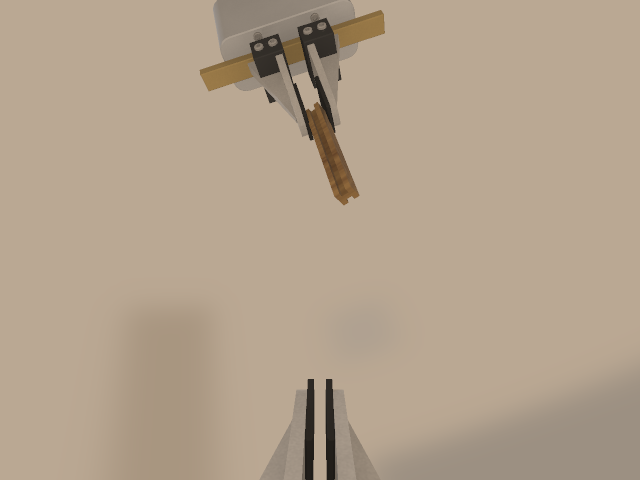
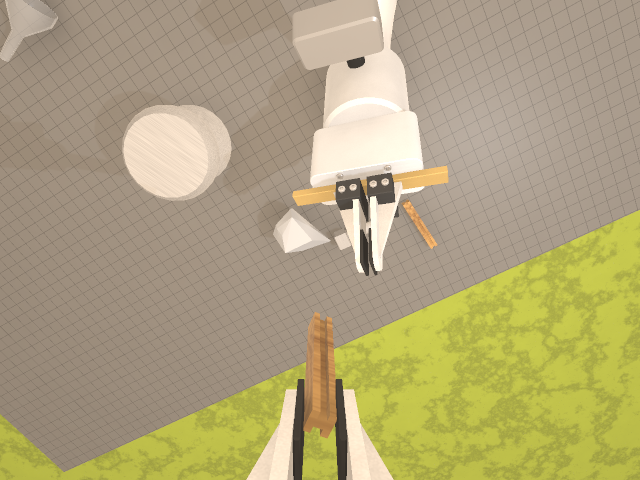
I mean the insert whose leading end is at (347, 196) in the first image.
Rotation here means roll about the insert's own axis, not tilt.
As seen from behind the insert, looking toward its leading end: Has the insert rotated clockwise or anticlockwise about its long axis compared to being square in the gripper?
clockwise
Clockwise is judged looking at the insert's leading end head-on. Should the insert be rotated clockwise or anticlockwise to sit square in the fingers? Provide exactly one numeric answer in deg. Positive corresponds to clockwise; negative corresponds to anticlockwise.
22.0
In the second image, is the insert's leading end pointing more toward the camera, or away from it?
away
